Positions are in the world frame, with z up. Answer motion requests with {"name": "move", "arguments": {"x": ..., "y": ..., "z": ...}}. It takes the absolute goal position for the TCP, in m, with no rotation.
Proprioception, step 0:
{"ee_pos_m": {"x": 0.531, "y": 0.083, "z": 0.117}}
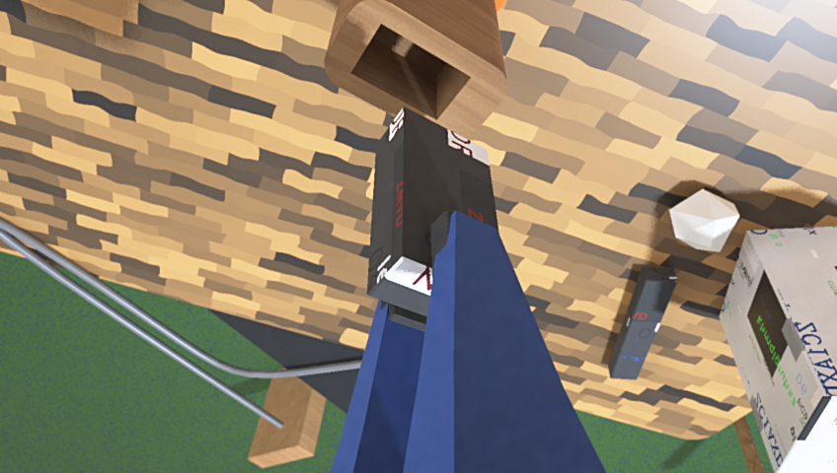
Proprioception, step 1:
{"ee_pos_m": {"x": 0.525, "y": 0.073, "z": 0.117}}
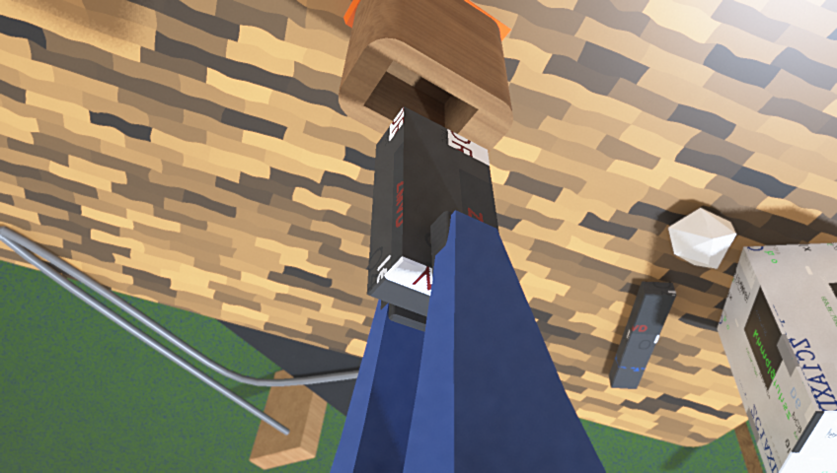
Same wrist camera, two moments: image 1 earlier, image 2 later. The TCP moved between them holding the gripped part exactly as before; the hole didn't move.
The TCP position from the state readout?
{"x": 0.525, "y": 0.073, "z": 0.117}

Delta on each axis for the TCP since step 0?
{"x": -0.006, "y": -0.010, "z": 0.000}
